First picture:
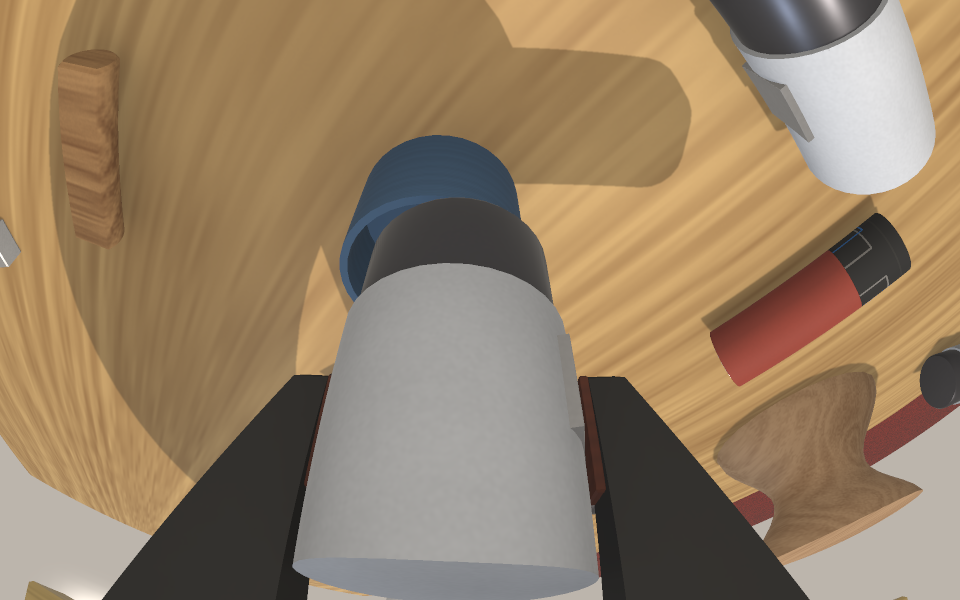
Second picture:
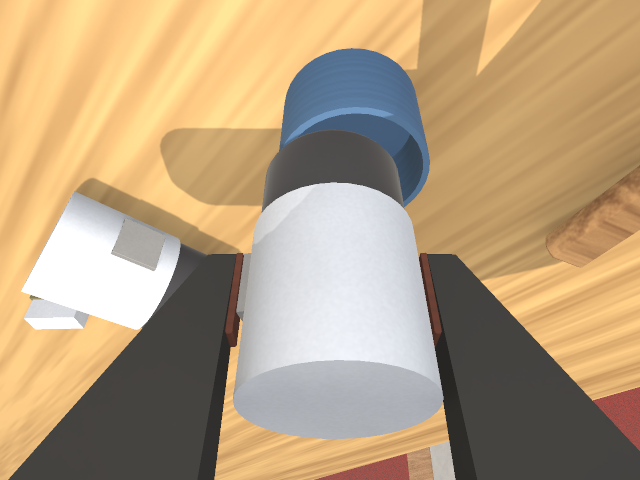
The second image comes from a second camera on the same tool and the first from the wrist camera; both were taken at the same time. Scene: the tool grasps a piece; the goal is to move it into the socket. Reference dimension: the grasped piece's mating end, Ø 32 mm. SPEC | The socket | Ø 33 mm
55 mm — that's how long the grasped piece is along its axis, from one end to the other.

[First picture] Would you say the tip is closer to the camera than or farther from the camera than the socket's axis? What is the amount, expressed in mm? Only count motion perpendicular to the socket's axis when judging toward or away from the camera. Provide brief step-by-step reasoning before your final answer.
The first picture: tip at (458, 267), socket at (432, 277)
The second picture: tip at (331, 181), socket at (353, 172)
Let g be the gap along the axis, d the offset away from the first picture's camera, and s the offset to the right in the first picture
s ≈ 4.7 mm
In the first picture it looks -2.2 mm out along the axis: 0.67 g + 0.74 d - 0.03 s = -2.2
In the second picture it looks 1.8 mm out along the axis: 0.66 g - 0.74 d - 0.15 s = 1.8
Solving: g = 0.3 mm, d = -3.1 mm
=> 3.1 mm closer
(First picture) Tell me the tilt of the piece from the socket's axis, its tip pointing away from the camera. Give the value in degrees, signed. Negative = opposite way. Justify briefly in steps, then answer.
If it were straight, the piece would be seen about 41° from end-on
It's seen about 41° from end-on
Its tail end leans 41 - 41 = 0°
=> 0
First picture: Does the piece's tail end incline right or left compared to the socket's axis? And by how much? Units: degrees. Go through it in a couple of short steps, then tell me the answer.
Tip at (458, 267)
50 mm back along its center line: (446, 551)
If it were straight, that would be at (452, 551)
The difference has a component of 5.9 px left
At about 8.59 px/mm, that's 5.9 / 8.59 = 0.7 mm
Its tail end leans asin(0.7 / 50) = 1° that way, so its tip points right
=> 1° left
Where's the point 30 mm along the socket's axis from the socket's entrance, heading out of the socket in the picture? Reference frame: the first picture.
(420, 416)
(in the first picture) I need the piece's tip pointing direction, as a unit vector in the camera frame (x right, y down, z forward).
[0.00, -0.70, 0.71]
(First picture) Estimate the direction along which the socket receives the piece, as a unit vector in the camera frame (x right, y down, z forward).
[-0.01, -0.70, 0.71]
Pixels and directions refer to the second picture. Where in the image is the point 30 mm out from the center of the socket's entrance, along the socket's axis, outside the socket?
(358, 274)
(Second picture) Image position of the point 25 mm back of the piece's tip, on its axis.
(334, 263)
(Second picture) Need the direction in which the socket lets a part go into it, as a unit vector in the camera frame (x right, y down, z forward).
[0.01, -0.76, 0.65]
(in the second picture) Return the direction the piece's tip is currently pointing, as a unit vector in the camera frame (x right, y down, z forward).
[0.00, -0.76, 0.65]
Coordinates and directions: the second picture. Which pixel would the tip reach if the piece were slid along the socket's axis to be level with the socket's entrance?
(331, 180)
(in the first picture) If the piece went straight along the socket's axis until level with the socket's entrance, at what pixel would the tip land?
(458, 266)
